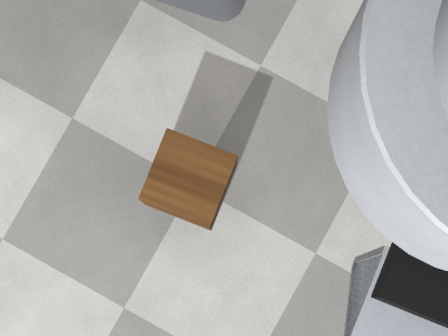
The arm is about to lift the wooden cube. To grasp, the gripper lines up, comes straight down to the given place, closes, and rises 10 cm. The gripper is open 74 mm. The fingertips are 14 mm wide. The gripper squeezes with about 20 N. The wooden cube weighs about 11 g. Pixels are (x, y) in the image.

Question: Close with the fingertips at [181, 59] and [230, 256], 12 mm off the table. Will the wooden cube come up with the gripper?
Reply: Yes
